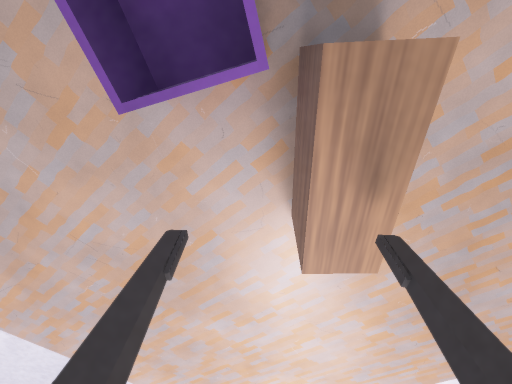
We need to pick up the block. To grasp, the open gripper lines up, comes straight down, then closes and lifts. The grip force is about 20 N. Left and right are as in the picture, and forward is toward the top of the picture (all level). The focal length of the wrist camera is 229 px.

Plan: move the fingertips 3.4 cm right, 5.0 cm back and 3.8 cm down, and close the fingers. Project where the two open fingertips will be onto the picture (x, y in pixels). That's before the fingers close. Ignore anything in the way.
(263, 252) and (383, 255)

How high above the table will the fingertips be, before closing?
3.2 cm

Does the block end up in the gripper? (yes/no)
no

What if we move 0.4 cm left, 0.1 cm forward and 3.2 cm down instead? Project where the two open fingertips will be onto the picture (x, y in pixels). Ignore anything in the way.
(196, 194) and (344, 197)

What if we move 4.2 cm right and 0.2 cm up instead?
(283, 237) and (476, 242)
